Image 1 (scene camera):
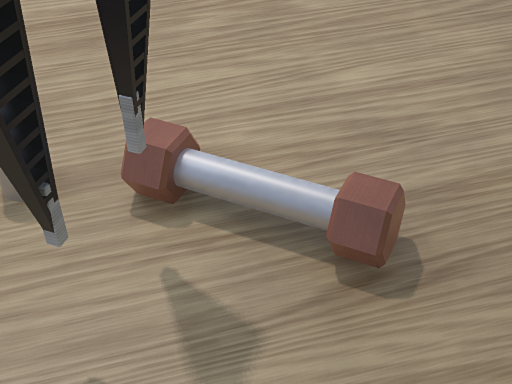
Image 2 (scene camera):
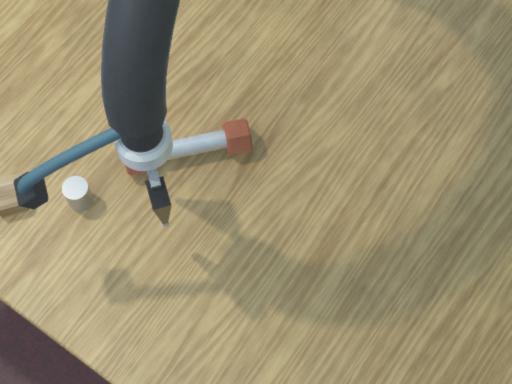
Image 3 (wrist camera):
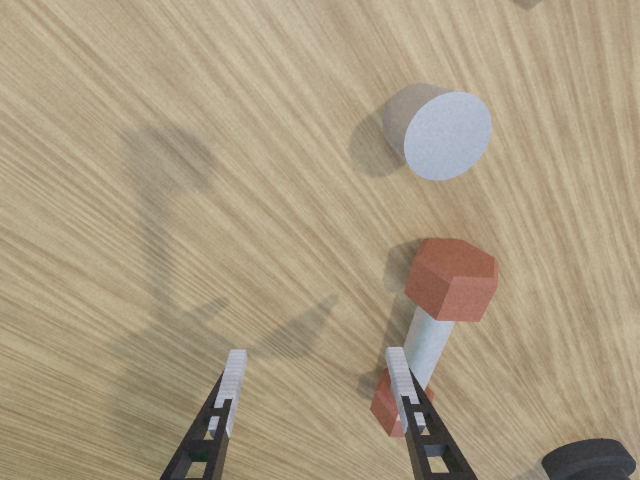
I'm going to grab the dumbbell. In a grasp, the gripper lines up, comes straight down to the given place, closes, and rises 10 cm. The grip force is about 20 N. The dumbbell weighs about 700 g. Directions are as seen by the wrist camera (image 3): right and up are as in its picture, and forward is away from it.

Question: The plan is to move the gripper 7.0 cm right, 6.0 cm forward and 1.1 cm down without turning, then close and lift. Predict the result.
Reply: It's held firmly, and lifts cleanly.
